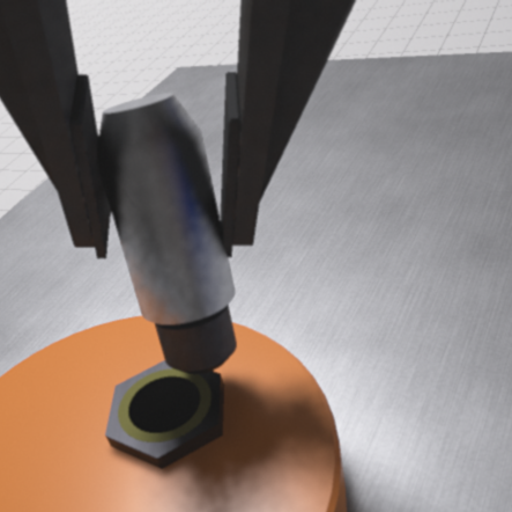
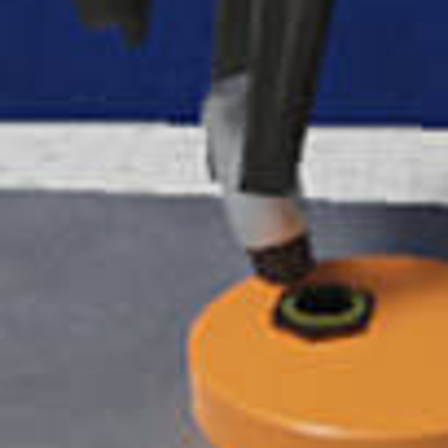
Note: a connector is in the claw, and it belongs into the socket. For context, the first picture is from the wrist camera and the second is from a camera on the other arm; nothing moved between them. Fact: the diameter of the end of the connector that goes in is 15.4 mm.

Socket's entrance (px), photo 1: (164, 403)
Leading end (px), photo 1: (202, 360)
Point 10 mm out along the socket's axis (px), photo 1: (150, 370)
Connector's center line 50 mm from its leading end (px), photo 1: (140, 113)
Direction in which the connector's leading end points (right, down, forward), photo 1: [0.23, 0.86, 0.46]
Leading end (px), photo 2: (287, 274)
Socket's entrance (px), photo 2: (323, 305)
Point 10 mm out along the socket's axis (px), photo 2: (322, 268)
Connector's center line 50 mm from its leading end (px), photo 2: (235, 93)
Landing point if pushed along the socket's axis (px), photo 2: (288, 293)
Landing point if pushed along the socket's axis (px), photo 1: (208, 376)

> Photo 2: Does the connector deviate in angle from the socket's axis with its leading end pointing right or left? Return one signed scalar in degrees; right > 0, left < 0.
+12.9

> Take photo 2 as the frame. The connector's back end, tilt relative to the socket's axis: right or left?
Left

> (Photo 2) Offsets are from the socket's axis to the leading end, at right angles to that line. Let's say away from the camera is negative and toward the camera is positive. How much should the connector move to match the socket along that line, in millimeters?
+7 mm

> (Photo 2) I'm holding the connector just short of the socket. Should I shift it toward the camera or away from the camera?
I should shift it toward the camera.

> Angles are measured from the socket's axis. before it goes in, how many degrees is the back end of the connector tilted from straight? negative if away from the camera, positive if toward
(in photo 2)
+4.9°

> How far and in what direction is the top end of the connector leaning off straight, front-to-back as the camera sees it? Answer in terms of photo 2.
4.9° toward the camera

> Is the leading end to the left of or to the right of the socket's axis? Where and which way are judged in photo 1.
Right

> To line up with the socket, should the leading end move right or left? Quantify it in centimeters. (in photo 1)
Left, 1.1 cm
